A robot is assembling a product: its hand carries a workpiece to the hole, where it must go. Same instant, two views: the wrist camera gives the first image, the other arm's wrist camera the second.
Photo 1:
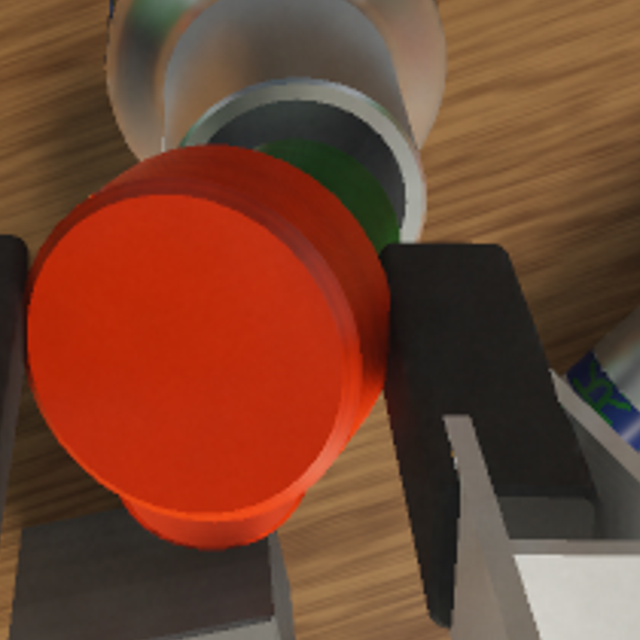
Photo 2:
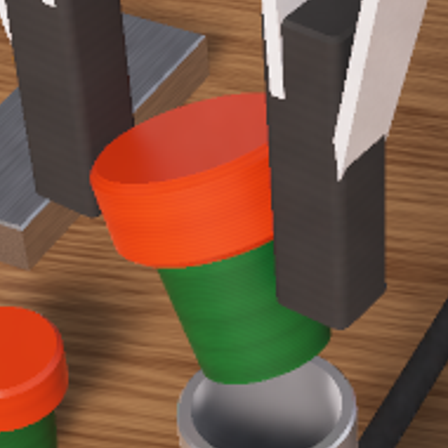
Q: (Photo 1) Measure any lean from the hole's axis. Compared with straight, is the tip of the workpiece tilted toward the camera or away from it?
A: The tip is tilted 8° away from the camera.
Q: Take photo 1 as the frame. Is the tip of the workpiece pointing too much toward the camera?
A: No
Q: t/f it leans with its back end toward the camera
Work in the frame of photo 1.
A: true
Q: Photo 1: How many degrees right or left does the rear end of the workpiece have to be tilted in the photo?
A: 20° right.
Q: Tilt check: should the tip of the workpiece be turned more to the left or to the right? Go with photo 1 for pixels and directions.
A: left
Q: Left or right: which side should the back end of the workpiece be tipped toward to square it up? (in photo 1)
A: Right
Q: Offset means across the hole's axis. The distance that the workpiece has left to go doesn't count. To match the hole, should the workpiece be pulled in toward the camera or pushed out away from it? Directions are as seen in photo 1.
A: Pushed out
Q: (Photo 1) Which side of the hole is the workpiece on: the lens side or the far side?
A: the lens side
